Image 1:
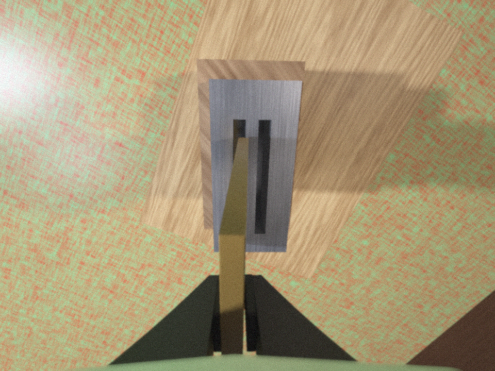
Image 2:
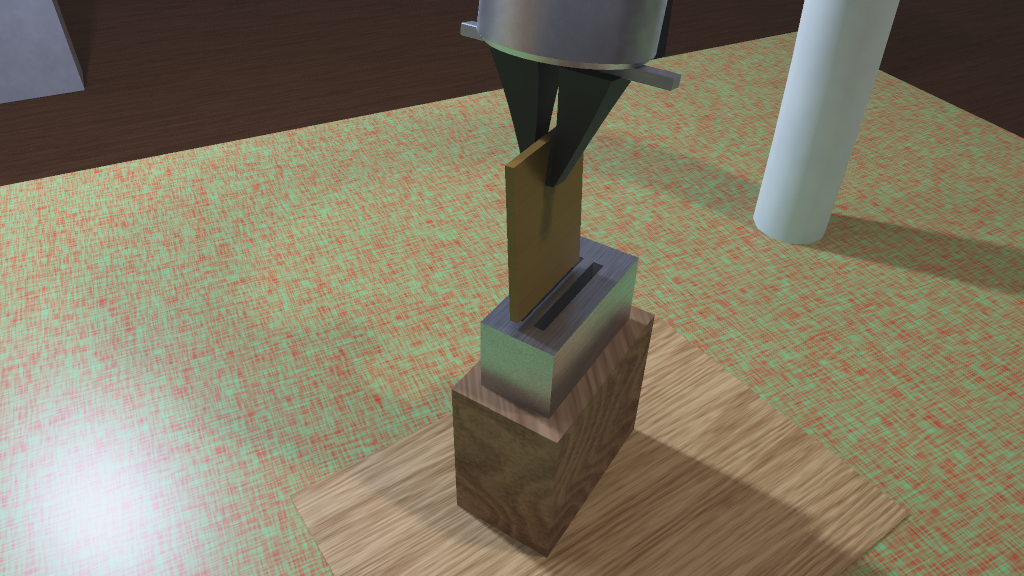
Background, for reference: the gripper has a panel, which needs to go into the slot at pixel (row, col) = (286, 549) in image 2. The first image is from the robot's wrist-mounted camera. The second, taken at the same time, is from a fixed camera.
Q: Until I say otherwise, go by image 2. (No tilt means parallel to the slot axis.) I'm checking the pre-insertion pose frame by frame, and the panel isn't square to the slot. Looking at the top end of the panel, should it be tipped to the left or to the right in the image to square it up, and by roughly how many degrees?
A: To the right, about 2°

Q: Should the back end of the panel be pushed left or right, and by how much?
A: Right, 2°

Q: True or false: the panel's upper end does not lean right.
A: true

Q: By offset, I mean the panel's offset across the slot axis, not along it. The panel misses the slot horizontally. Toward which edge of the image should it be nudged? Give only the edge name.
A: right

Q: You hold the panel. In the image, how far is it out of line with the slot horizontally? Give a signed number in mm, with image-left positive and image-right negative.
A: +2 mm

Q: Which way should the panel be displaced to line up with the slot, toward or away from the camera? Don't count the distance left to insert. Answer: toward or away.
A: away
